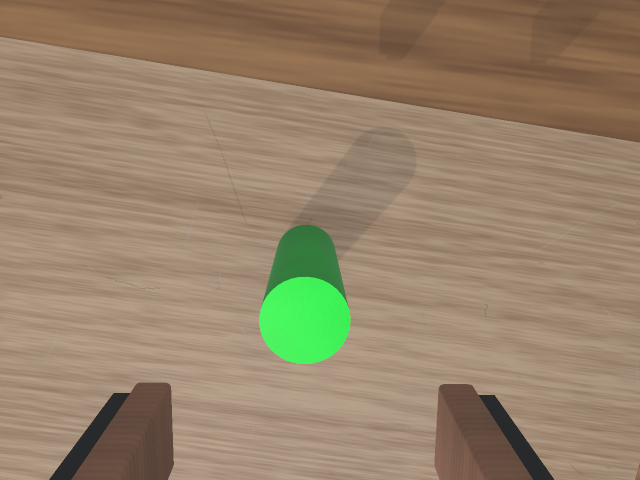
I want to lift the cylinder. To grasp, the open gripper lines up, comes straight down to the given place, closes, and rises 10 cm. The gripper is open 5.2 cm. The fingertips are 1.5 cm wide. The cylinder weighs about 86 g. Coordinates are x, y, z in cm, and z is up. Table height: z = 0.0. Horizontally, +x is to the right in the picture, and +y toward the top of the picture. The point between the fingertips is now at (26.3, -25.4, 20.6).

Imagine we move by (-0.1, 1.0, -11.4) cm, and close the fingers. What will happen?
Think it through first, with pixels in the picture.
Open fingertips: (236, 255) and (369, 256)
Their height above the table: 9.2 cm
Way in: clear.
The fingers overlap it by 2.3 cm from their tips.
They meet a corner or a slope.
That's too steep for friction to hold.
Answer: It slips out as the fingers close.

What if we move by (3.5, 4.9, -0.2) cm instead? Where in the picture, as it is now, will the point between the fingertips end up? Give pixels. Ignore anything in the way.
(493, 175)

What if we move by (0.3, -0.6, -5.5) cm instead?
(316, 351)

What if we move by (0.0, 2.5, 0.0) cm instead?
(304, 303)
